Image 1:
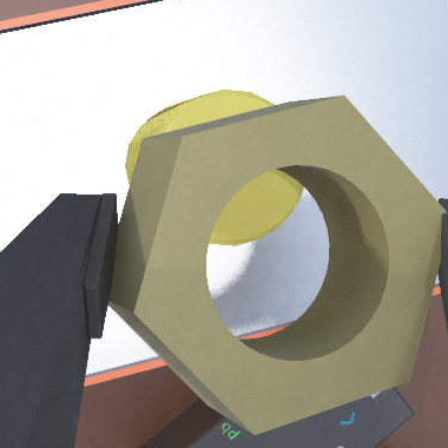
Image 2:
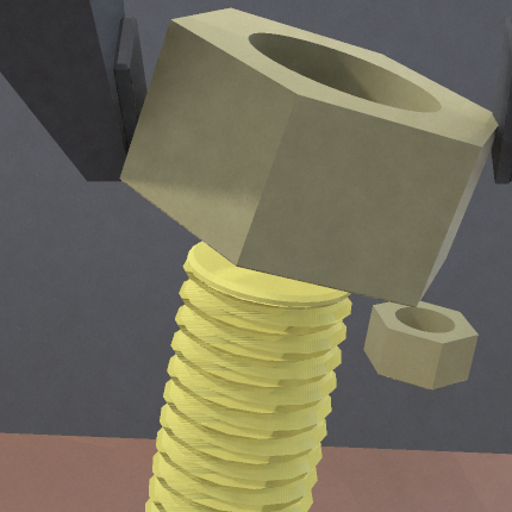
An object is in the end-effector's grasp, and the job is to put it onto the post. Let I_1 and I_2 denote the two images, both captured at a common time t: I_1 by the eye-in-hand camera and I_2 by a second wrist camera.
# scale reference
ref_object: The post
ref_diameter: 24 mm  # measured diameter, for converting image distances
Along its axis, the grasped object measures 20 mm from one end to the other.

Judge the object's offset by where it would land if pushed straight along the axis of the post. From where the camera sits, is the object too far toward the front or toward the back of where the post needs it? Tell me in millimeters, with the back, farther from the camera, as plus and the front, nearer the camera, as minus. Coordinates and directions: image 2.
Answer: -12 mm
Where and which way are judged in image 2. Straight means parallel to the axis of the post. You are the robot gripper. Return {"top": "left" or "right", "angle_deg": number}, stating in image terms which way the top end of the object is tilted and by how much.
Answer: {"top": "right", "angle_deg": 9}
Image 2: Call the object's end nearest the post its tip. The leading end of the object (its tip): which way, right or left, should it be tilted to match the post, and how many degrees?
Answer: Right, 9°
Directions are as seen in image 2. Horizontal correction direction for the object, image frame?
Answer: left
